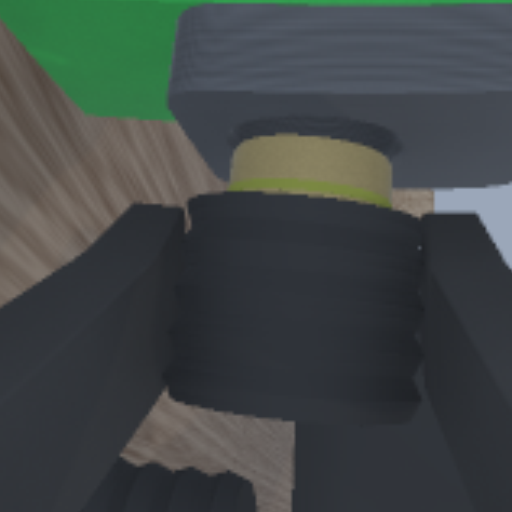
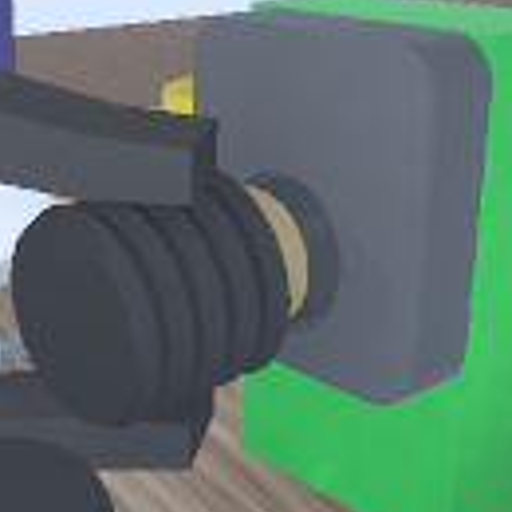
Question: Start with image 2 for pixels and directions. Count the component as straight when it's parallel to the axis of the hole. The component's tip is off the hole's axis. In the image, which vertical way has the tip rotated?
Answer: Up

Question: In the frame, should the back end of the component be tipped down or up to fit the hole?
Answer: up

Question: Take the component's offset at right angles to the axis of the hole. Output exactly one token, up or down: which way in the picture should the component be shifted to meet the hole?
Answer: down

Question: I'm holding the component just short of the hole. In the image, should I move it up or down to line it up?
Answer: down

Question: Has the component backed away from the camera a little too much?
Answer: Yes

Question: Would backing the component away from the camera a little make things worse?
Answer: Yes
